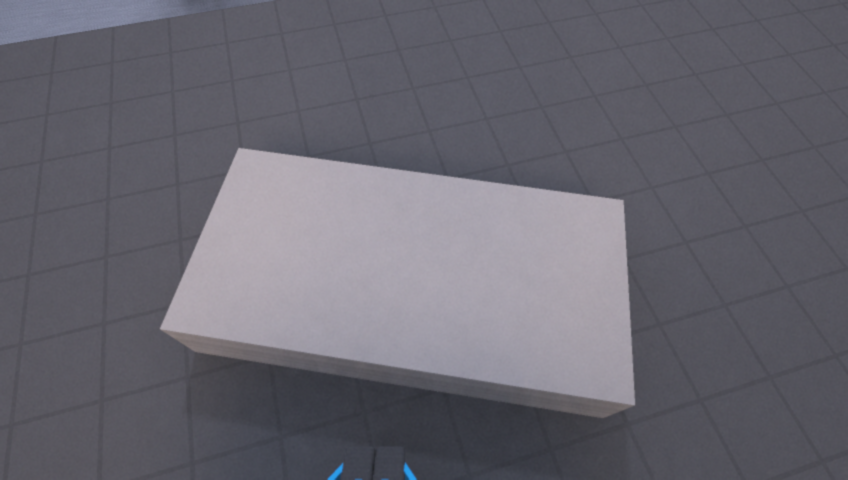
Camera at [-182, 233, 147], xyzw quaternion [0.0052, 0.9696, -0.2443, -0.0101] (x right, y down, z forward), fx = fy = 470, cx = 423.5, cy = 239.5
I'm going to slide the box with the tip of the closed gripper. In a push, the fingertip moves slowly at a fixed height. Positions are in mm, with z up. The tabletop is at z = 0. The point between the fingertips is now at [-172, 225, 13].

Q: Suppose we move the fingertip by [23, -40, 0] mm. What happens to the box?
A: It slides, and turns clockwise by about 15° (seen from above).
